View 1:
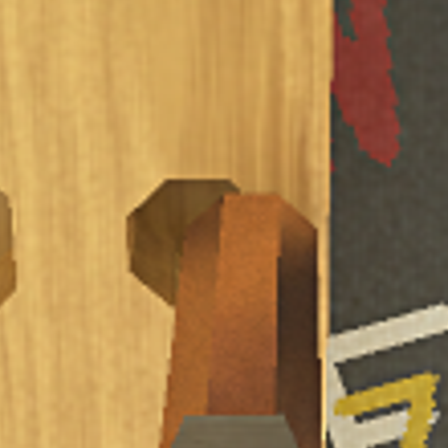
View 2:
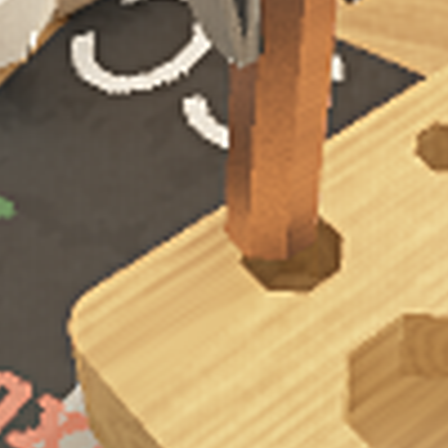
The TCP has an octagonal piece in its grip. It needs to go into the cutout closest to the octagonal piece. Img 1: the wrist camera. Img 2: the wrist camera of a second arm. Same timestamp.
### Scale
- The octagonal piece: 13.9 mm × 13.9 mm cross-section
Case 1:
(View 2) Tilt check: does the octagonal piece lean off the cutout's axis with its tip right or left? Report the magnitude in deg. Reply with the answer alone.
4° left
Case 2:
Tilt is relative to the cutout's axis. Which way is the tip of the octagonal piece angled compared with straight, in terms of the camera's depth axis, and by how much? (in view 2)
Toward the camera, 2°
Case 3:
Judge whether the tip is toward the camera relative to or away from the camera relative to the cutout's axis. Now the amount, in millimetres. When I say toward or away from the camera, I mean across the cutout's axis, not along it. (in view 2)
4.8 mm away
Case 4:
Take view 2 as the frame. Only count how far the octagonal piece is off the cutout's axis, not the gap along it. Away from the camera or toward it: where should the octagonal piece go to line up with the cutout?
Toward it
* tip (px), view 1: (251, 251)
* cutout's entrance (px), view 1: (199, 244)
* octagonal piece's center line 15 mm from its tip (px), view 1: (248, 331)
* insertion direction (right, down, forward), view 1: [-0.03, -0.40, 0.92]
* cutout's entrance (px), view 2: (292, 250)
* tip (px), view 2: (271, 224)
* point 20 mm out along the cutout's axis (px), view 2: (289, 166)
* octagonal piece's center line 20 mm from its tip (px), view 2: (277, 135)
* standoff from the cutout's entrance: 0.7 mm
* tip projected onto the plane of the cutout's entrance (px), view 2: (272, 227)
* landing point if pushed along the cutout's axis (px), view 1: (251, 248)
